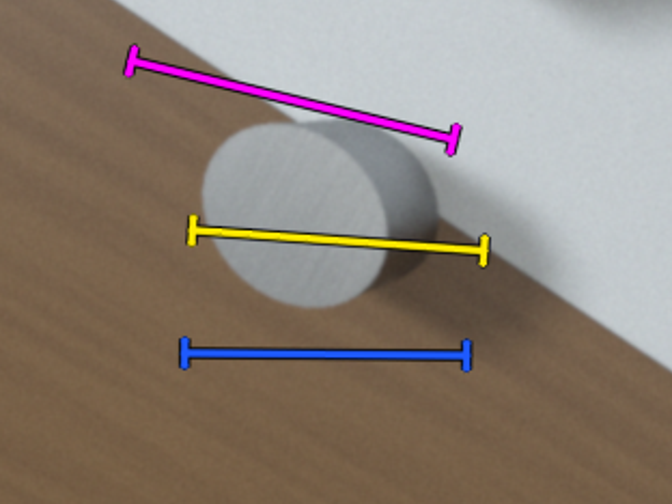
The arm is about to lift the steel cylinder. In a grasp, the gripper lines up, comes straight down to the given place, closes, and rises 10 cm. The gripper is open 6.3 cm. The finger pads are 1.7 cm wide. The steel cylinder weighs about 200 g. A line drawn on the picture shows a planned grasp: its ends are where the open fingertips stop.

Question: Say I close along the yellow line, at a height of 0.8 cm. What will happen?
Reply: It's held firmly, and lifts cleanly.
